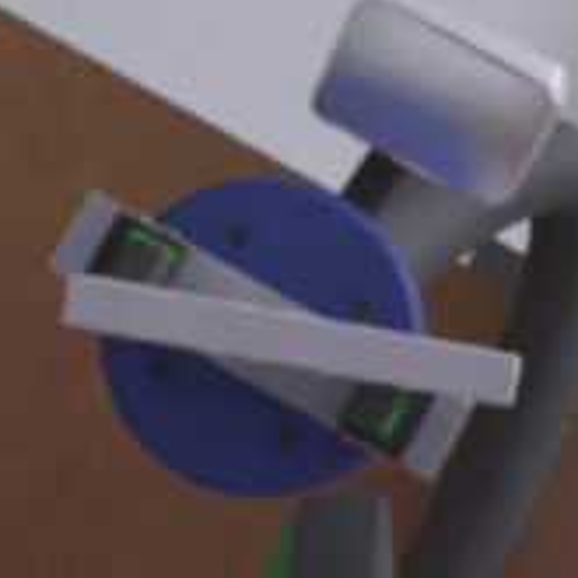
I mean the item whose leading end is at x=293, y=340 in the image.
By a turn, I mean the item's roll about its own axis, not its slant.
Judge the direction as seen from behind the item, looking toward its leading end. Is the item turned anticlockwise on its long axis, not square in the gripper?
no
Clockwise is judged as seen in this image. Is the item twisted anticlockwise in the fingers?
yes
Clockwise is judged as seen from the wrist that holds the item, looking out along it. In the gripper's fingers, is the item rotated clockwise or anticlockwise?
clockwise
